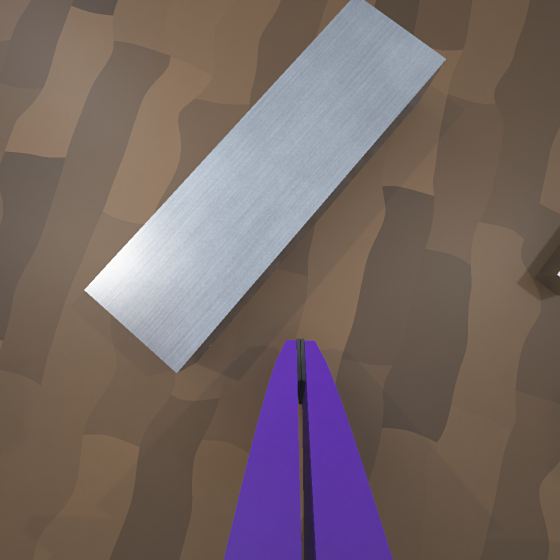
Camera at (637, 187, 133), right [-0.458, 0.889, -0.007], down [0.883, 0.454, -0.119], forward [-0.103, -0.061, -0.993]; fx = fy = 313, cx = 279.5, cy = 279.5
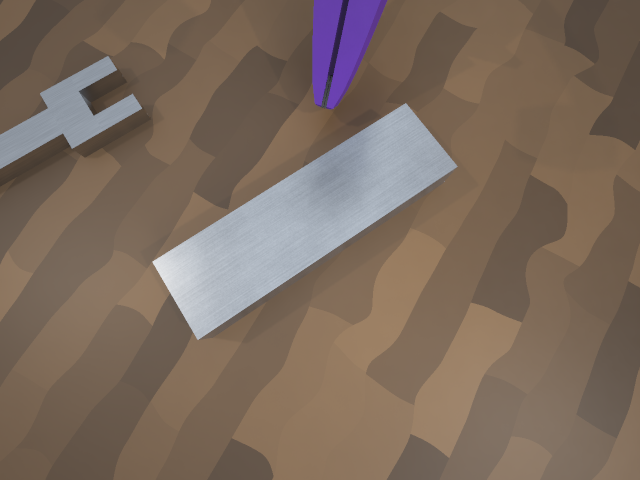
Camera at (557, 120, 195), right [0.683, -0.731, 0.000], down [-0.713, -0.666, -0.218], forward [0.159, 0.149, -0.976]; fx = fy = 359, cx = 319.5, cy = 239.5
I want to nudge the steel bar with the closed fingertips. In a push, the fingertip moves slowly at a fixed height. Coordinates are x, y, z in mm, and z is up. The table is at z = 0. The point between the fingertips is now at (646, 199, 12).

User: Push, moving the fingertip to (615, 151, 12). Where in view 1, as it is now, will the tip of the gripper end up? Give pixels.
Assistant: (226, 225)

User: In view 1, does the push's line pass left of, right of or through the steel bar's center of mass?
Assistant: Left of it

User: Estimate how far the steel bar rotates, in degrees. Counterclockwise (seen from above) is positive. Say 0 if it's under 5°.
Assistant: -21
